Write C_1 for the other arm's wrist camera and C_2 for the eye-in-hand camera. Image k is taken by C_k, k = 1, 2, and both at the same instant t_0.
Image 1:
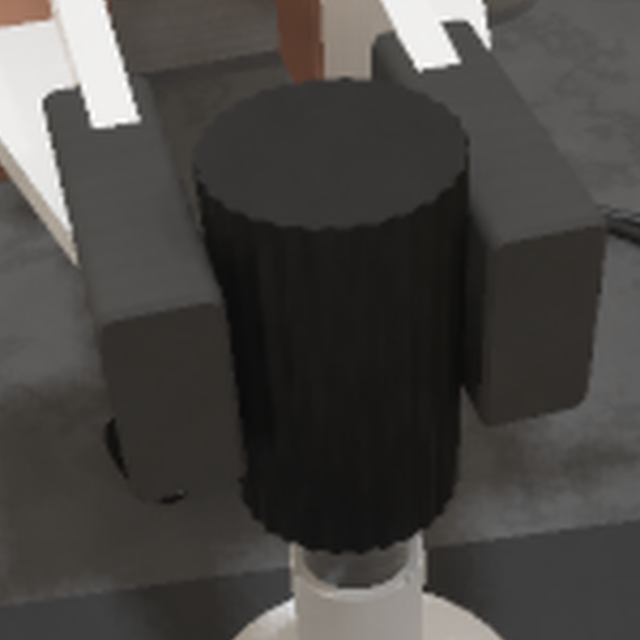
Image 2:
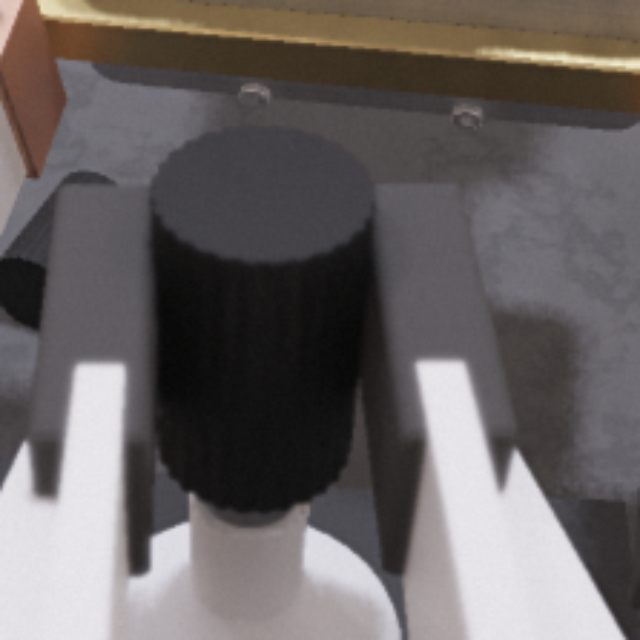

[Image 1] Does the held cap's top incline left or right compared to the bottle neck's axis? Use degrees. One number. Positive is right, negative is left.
0

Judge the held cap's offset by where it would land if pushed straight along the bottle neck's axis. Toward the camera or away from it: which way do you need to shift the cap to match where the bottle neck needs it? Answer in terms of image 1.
Toward

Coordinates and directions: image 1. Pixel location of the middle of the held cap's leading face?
[347, 473]

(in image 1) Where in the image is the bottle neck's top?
[356, 547]

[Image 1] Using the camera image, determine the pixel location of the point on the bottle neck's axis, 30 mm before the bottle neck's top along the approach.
[342, 269]

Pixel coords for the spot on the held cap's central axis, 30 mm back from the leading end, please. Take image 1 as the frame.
[331, 157]

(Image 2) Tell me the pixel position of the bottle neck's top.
[249, 490]

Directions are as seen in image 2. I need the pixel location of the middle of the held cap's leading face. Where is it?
[254, 440]

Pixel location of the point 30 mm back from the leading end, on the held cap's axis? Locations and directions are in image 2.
[263, 196]

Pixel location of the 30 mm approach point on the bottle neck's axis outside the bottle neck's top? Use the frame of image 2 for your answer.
[258, 268]

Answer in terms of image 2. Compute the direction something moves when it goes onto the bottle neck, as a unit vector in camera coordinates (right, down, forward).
[0.00, 0.85, 0.53]

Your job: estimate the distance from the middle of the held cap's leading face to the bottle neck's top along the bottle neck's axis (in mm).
9 mm

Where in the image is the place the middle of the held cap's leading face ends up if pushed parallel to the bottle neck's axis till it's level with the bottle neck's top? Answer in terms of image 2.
[251, 497]

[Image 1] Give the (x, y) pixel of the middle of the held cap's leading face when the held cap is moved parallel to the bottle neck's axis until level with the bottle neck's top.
[351, 541]
